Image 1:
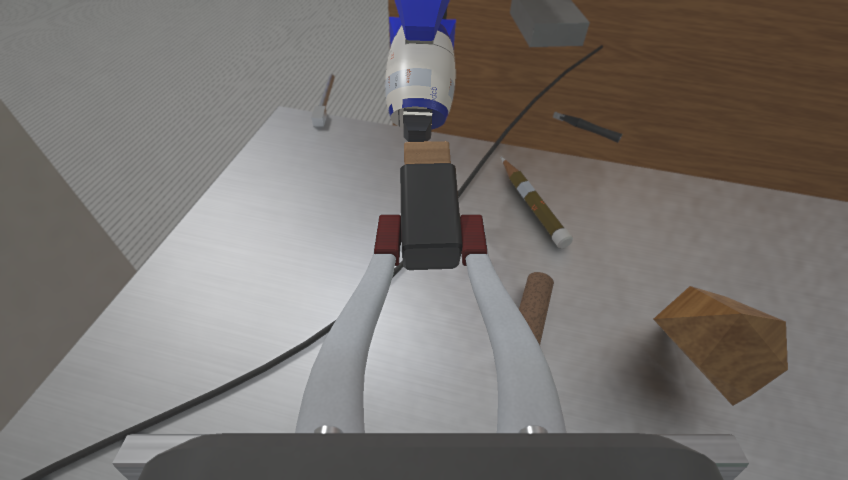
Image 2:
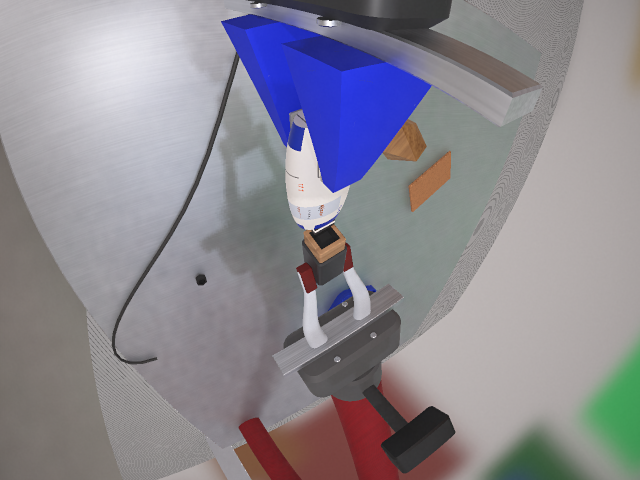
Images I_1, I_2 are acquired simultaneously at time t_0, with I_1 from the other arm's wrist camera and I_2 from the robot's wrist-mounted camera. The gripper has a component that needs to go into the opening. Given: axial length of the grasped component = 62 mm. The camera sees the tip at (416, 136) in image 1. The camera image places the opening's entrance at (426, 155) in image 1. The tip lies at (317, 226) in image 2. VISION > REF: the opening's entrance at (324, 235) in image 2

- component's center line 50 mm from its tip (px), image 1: (422, 50)
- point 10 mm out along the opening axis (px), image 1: (425, 133)
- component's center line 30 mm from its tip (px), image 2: (320, 183)
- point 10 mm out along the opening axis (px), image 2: (324, 225)
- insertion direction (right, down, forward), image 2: [0.00, 0.47, 0.88]
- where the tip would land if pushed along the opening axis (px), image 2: (317, 236)
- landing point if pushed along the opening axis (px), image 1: (417, 157)

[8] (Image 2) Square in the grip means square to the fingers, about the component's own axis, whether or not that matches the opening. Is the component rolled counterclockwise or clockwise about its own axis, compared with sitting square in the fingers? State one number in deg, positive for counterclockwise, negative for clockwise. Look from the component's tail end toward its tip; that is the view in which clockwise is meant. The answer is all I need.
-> 0

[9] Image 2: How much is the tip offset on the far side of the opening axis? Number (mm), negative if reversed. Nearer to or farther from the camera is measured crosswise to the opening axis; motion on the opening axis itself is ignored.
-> -0.7

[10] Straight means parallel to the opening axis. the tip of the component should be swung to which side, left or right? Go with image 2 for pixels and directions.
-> right

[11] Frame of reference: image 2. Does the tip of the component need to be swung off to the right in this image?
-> Yes.

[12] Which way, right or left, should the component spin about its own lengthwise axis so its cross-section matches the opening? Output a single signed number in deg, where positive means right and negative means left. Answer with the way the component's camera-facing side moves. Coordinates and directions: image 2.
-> -1

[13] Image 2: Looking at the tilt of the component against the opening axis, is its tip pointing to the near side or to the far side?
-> near side

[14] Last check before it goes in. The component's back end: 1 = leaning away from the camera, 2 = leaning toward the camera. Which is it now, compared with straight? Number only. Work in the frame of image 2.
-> 1

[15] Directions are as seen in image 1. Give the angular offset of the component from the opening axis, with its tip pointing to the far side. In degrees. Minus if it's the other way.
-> -2

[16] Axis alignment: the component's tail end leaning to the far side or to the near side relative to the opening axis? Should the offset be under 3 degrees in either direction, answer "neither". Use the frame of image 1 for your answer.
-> neither

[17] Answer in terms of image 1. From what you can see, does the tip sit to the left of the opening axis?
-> yes

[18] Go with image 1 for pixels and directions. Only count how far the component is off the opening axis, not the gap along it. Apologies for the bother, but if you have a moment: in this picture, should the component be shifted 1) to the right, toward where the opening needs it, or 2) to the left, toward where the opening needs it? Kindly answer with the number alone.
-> 1
